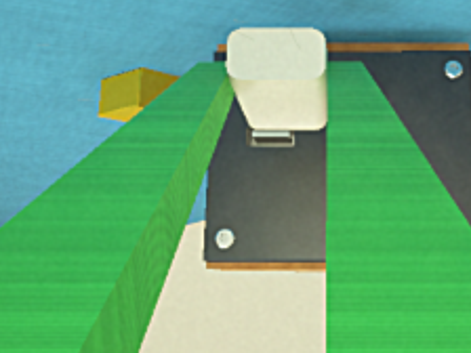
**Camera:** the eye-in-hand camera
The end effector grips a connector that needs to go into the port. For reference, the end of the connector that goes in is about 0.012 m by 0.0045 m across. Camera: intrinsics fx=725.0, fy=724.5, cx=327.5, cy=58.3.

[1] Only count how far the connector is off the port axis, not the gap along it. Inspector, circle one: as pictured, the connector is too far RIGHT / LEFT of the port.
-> Right
